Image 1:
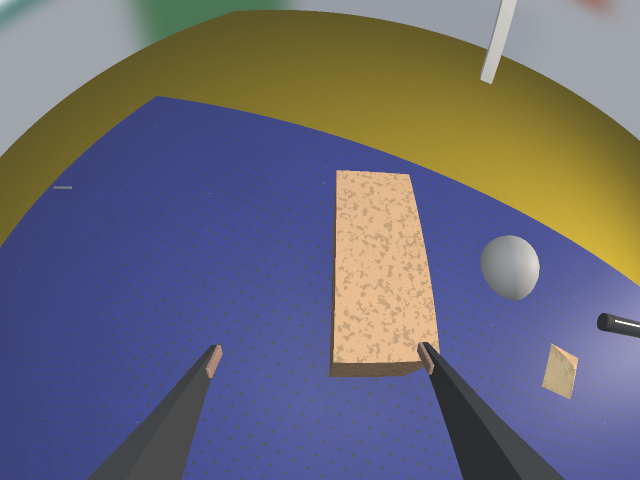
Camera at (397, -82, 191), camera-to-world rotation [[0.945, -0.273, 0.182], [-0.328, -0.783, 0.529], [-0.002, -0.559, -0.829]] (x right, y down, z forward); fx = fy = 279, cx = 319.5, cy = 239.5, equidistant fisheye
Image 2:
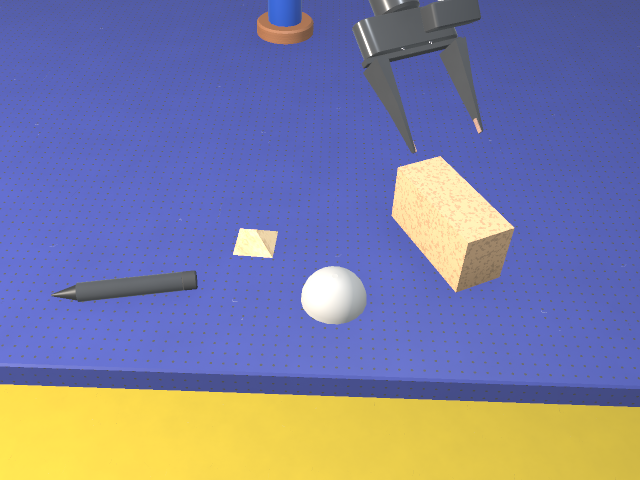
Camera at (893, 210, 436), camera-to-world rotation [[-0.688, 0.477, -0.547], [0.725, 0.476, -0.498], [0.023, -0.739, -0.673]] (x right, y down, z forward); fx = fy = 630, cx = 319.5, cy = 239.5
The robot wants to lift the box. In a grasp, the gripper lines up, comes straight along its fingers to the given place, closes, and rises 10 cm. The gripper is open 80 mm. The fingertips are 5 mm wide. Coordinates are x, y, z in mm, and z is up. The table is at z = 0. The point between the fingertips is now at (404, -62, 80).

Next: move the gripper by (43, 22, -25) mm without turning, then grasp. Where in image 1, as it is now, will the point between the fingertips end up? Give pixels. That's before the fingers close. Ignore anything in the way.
(382, 294)

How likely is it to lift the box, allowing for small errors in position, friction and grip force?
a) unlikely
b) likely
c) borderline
b

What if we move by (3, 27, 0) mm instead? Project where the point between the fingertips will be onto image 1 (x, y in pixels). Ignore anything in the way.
(305, 291)

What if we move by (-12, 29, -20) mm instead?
(277, 313)
